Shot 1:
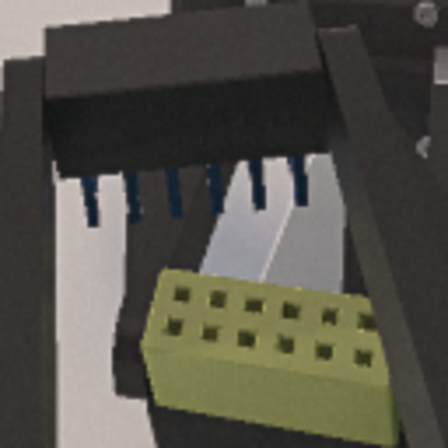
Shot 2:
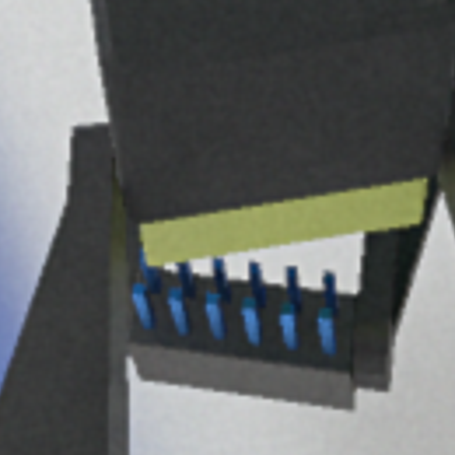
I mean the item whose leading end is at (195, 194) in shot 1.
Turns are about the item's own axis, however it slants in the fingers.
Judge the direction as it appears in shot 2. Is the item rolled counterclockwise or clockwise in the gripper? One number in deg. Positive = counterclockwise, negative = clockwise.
0
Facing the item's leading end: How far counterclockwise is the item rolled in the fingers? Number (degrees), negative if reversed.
0
